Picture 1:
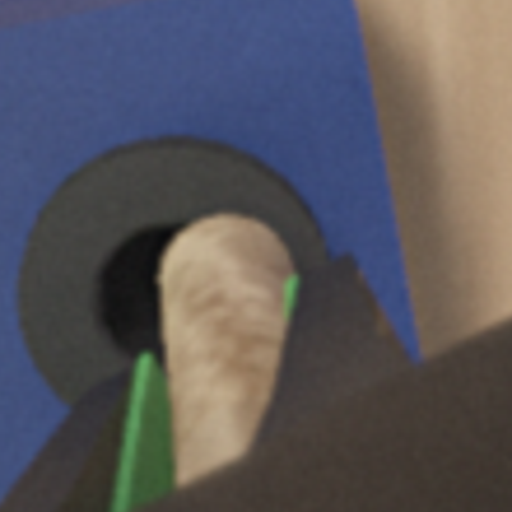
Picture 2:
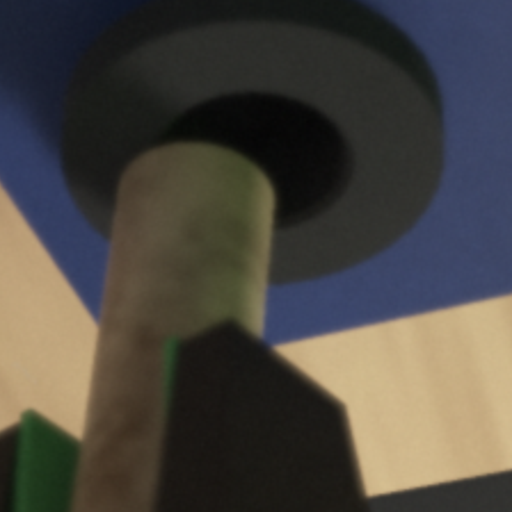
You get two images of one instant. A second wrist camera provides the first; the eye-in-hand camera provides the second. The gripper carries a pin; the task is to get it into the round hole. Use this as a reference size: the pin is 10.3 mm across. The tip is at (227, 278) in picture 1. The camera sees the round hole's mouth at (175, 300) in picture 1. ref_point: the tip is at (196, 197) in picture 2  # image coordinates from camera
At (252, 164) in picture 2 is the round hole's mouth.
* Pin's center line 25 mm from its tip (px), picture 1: (251, 415)
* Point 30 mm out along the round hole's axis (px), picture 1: (162, 467)
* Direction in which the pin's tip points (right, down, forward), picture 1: [-0.09, -0.28, 0.96]
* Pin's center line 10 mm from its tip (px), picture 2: (182, 313)
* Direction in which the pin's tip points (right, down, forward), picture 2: [0.09, -0.82, 0.56]
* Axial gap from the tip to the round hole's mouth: 0 mm
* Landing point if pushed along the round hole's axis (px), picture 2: (196, 192)
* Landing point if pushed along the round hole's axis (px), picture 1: (227, 276)
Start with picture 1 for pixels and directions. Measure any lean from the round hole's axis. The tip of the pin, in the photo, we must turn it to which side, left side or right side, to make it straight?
right
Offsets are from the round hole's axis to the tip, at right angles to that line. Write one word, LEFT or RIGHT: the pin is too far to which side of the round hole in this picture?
RIGHT
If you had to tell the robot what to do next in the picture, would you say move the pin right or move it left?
I'd say move it left.
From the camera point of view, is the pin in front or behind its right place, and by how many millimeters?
In front, 2 mm
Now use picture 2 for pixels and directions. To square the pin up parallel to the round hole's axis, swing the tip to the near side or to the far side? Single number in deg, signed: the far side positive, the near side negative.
-1
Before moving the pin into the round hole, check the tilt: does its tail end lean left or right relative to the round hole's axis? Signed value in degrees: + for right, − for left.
-4
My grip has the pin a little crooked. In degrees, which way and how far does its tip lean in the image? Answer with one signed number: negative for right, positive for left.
-4°
